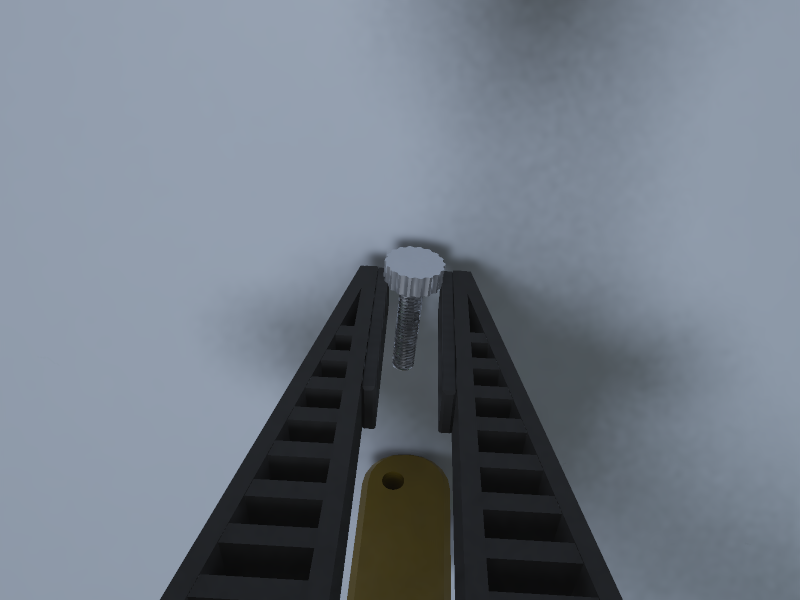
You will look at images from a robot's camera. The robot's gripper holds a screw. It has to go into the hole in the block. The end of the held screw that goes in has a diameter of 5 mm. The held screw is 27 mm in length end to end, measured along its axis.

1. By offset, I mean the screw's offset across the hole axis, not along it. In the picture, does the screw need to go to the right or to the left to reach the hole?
It needs to go to the left.
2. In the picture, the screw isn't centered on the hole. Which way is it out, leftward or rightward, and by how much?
Rightward, 1.2 mm
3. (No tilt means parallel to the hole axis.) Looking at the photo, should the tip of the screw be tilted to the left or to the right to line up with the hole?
To the right.
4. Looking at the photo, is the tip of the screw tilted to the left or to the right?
To the left.
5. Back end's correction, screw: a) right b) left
b
